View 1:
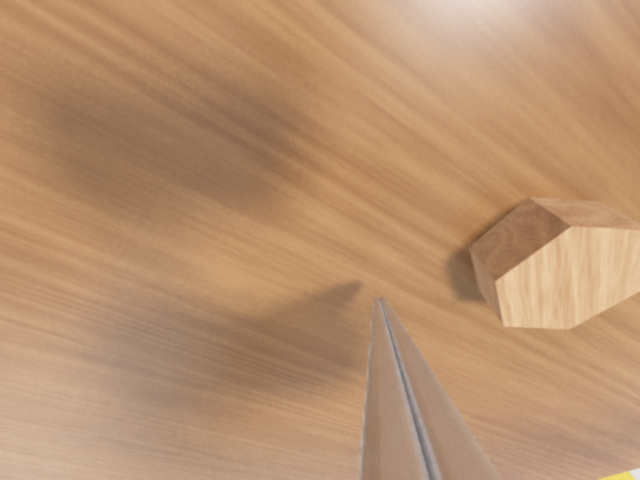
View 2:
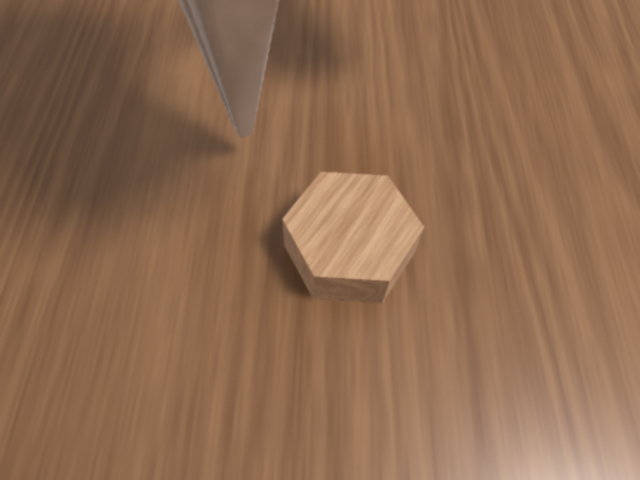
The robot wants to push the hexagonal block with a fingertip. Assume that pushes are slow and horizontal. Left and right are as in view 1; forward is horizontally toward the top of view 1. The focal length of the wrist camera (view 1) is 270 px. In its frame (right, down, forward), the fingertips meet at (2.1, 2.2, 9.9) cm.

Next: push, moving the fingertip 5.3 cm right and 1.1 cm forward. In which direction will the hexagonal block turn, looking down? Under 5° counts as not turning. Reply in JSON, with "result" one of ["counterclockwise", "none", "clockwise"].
{"result": "none"}
